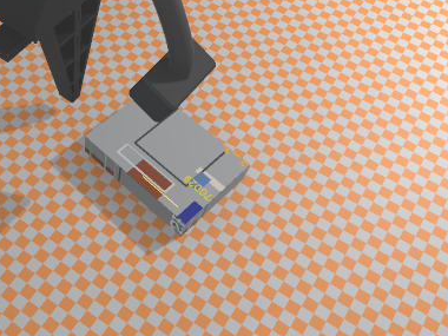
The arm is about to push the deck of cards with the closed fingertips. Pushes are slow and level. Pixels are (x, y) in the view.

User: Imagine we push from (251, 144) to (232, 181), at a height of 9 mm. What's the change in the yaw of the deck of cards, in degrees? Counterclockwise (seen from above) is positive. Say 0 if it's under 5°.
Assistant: -17
